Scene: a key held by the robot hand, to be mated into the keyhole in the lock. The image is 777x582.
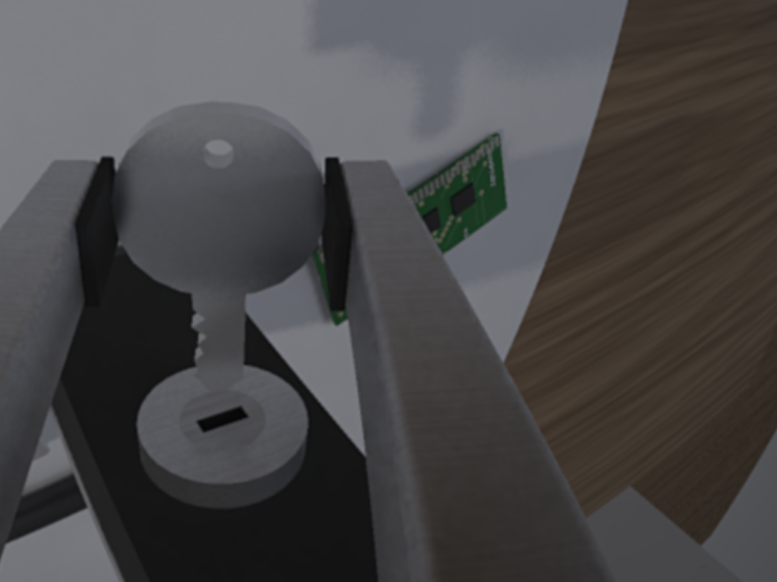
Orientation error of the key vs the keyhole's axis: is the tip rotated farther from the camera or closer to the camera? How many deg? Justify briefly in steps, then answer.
If it were straight, the key would be seen about 46° from end-on
It's seen about 46° from end-on
Its back end leans 46 - 46 = 0°
Final answer: 0°

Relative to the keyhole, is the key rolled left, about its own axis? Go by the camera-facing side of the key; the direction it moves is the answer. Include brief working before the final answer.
Across its tip, its midline runs from [210, 385] to [225, 385]
Matched to the keyhole, that would run from [210, 387] to [224, 383]
So it's rolled about 28° left
Final answer: yes

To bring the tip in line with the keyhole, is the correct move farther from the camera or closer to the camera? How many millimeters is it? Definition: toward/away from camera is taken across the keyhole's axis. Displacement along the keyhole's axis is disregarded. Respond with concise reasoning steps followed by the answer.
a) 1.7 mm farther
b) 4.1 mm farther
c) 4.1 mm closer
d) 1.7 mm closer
Tip at [217, 385], keyhole at [222, 419]
Gap along the axis ≈ 6.2 mm
Pushed straight in, it lands at [217, 411]
Its miss has a component of 7.6 px farther from the camera
Scale that way ≈ 4.41 px/mm
Offset = 7.6 / 4.41 = 1.7 mm
Final answer: d
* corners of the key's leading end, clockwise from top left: [210, 379], [225, 379], [224, 391], [209, 391]
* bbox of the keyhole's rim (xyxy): [195, 405, 249, 433]
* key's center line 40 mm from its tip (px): [218, 159]
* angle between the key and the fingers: 91°
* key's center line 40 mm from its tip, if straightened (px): [213, 160]
